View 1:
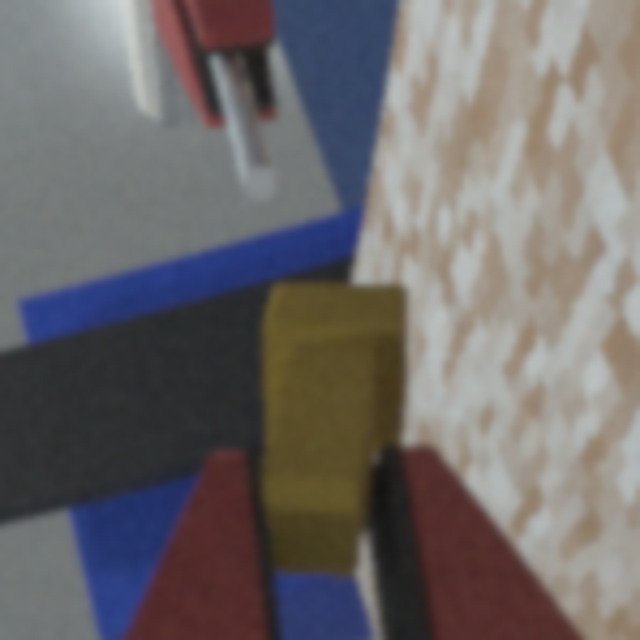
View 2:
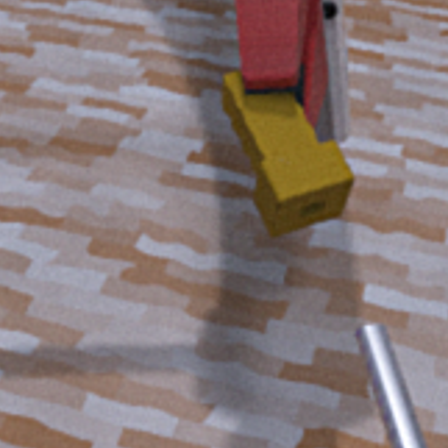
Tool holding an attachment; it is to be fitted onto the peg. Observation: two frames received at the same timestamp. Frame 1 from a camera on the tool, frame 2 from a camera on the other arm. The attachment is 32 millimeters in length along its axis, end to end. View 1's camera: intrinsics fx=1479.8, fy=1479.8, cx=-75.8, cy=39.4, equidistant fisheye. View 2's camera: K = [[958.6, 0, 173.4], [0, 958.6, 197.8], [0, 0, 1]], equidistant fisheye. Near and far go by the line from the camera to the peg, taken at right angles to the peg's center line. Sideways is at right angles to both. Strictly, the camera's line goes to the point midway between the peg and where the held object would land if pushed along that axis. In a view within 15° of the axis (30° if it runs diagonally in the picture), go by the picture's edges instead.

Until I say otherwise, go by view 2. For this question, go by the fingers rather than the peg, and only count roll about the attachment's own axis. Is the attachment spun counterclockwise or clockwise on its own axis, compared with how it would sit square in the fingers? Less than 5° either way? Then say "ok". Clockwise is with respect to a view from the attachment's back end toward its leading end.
Counterclockwise
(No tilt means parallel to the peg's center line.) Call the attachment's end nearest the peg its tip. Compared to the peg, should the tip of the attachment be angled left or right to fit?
Left.
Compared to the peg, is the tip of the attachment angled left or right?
Right.
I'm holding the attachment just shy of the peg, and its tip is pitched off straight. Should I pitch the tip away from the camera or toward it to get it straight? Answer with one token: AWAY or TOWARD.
TOWARD
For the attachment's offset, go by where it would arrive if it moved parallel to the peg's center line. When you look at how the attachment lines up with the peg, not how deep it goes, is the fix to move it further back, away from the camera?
No
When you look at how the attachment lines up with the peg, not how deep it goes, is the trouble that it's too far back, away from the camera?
Yes
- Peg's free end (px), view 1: (259,183)
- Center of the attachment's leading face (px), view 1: (341,347)
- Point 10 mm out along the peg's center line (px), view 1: (272,232)
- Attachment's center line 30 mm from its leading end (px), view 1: (312,516)
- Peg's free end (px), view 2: (370,332)
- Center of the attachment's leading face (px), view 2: (312,209)
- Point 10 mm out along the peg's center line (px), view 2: (355,285)
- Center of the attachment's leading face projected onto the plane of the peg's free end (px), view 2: (358,348)
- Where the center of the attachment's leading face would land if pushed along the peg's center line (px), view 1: (290,169)
